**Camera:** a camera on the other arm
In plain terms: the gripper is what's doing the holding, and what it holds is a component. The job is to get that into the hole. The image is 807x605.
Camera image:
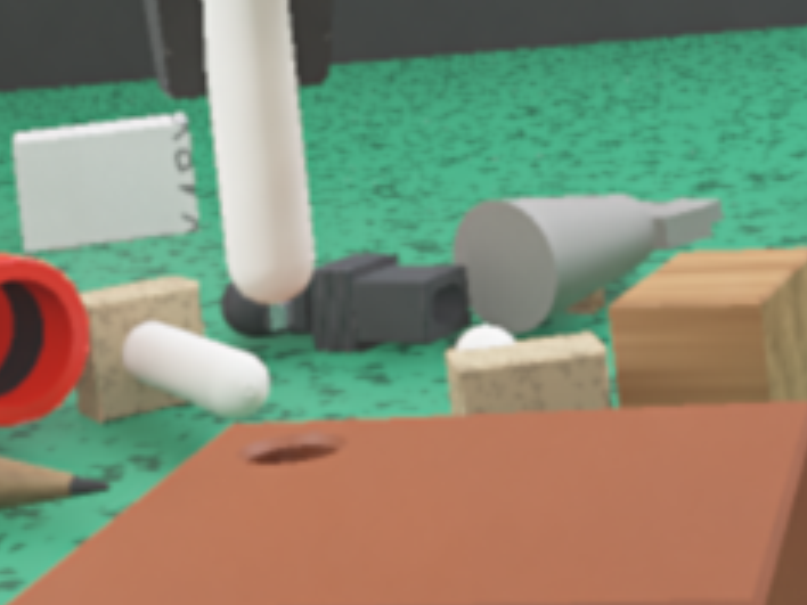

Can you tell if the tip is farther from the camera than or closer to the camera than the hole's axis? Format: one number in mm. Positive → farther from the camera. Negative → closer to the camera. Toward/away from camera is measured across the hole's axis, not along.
0
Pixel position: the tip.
[275, 301]
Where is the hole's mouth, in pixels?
[292, 448]
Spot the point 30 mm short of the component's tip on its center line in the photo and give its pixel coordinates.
[248, 43]
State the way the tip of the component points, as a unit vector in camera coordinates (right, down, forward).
[0.10, 0.99, 0.02]
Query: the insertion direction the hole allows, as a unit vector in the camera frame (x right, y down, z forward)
[0.10, 0.99, 0.02]
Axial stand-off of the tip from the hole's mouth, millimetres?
17 mm
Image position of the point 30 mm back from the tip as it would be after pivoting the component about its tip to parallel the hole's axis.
[248, 43]
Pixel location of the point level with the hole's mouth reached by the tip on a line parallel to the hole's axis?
[291, 448]
